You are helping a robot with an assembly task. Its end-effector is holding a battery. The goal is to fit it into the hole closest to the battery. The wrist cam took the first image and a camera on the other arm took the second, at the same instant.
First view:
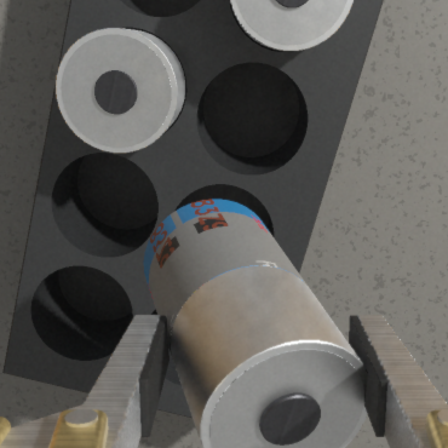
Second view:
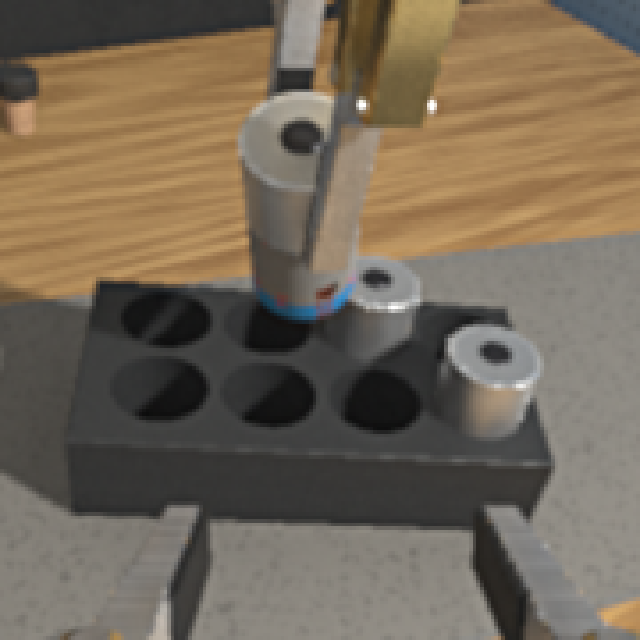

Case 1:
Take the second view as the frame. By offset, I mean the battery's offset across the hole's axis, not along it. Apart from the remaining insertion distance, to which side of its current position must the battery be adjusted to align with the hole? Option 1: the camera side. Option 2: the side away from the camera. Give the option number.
1

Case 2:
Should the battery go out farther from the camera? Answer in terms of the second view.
No

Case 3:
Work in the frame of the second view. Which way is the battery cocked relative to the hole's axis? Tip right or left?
Right

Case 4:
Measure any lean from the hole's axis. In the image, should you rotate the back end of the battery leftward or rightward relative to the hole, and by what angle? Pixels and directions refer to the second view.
Rightward, 5.2°

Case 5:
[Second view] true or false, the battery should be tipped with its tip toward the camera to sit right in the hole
true

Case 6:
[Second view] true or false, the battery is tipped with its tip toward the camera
false

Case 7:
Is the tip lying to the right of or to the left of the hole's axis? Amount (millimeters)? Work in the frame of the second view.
6 mm right

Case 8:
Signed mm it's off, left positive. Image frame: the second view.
-6 mm
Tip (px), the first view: (208, 258)
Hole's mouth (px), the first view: (221, 236)
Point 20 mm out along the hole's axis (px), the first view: (219, 254)
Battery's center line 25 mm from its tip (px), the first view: (235, 311)
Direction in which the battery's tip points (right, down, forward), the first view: [-0.28, -0.48, 0.83]
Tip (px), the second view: (303, 275)
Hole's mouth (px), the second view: (269, 393)
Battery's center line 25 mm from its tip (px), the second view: (303, 226)
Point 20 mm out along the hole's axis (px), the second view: (274, 350)
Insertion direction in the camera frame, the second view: [-0.13, 0.69, 0.71]
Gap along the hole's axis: 49 mm
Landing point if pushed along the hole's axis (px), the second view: (288, 387)
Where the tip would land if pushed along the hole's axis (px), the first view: (215, 213)

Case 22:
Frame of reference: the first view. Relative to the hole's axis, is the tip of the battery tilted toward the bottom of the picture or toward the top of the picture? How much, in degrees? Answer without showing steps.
11.9° up
